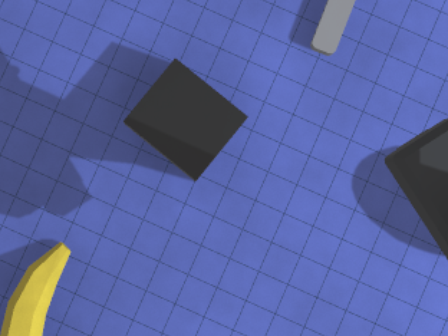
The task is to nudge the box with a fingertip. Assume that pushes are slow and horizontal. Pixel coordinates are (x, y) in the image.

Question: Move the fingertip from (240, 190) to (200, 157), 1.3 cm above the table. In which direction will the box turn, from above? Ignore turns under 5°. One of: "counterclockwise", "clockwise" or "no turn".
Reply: clockwise
